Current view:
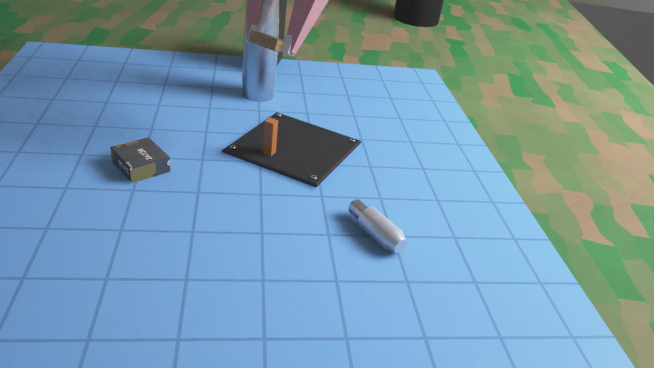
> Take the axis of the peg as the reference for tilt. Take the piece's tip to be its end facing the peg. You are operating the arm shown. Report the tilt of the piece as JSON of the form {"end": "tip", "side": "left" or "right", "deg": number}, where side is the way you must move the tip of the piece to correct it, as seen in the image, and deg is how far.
{"end": "tip", "side": "right", "deg": 13}
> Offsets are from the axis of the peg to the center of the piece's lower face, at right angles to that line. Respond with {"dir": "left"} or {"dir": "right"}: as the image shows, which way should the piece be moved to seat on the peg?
{"dir": "right"}
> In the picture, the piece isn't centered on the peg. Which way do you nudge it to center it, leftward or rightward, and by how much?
Rightward, 5.5 mm
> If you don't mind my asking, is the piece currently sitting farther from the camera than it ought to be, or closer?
farther
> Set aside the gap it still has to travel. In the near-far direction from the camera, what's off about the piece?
It's too far from the camera.
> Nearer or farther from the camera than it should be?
farther
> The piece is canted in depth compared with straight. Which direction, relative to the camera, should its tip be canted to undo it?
Away from the camera
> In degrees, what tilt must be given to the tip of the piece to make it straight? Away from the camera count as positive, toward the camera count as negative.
+17°
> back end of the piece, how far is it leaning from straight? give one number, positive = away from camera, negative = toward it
+17°
